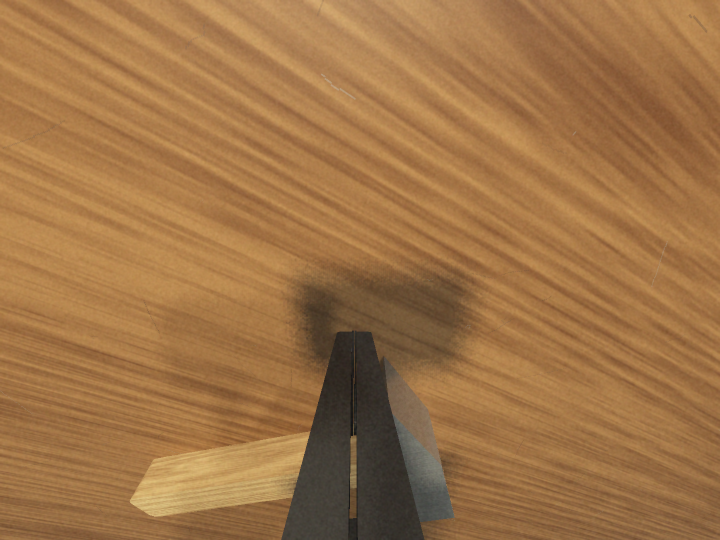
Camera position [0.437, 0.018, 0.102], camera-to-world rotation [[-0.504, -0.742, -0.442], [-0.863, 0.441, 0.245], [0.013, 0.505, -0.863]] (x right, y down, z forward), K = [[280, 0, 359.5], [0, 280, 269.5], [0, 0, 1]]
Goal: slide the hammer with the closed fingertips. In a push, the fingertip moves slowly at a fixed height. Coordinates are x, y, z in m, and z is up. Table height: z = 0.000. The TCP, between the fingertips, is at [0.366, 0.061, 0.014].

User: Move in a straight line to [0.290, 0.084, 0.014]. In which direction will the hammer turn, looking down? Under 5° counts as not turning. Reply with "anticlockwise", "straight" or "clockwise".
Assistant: clockwise
